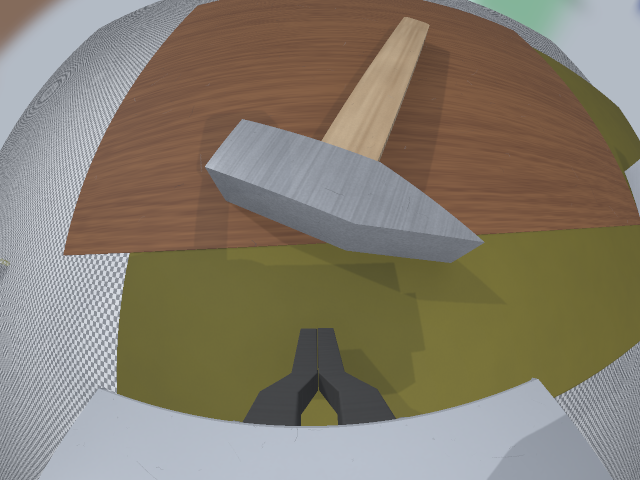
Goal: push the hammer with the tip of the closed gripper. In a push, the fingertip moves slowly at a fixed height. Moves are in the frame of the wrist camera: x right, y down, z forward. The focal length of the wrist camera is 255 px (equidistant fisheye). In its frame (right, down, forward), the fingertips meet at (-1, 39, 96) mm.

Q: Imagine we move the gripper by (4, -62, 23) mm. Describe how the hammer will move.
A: It slides along with almost no turn.
